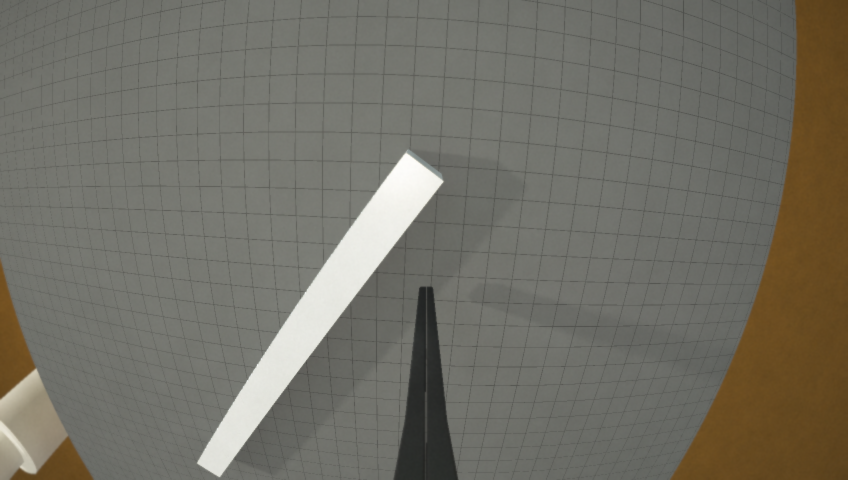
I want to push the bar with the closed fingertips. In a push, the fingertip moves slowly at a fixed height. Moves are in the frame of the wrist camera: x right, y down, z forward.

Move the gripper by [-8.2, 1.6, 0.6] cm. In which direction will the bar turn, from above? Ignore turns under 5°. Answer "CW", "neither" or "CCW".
CCW

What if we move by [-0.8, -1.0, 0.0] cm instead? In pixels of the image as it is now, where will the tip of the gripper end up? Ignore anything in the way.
[406, 270]

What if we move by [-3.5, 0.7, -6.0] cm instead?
[304, 341]

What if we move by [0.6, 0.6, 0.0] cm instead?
[440, 307]

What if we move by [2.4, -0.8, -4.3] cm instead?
[500, 284]
